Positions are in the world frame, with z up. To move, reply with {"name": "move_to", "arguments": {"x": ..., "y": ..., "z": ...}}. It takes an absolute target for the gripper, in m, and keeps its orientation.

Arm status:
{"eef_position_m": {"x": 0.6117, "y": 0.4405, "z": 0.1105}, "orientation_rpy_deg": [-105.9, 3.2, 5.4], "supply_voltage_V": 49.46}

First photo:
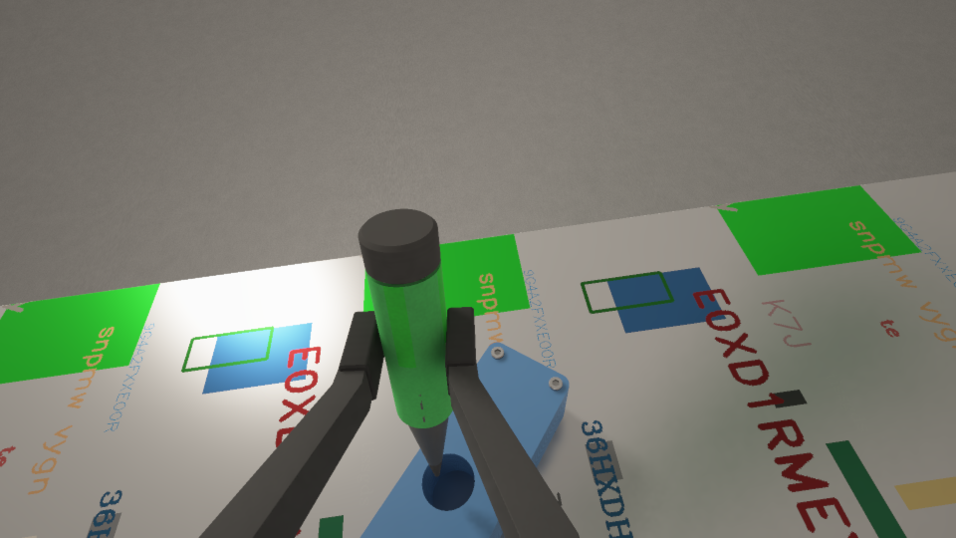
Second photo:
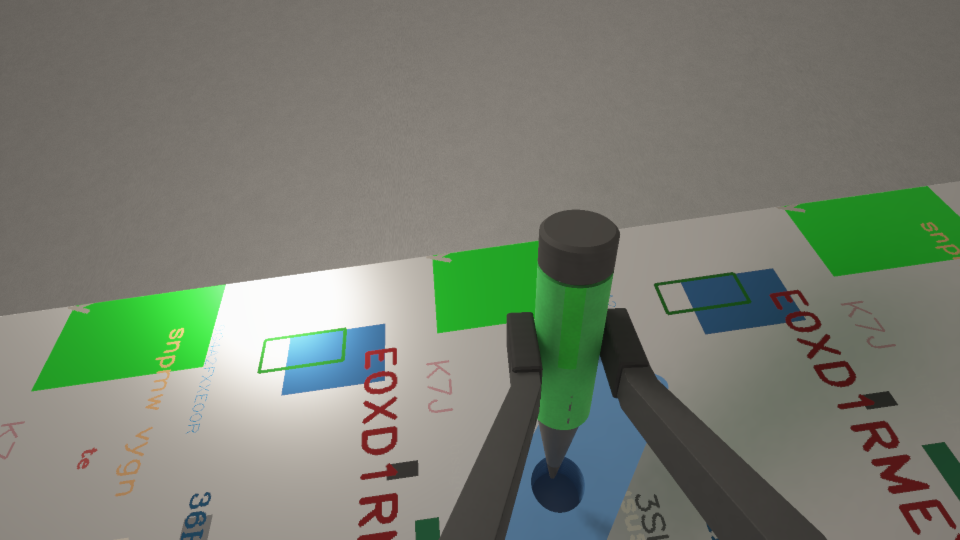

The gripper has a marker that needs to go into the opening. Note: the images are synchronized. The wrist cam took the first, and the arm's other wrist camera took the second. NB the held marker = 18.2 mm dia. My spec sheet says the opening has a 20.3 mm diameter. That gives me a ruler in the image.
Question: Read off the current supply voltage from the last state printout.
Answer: 49.46 V
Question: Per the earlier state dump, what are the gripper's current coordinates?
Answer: {"x": 0.6117, "y": 0.4405, "z": 0.1105}
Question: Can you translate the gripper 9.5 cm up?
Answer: {"name": "move_to", "arguments": {"x": 0.6117, "y": 0.4405, "z": 0.2055}}
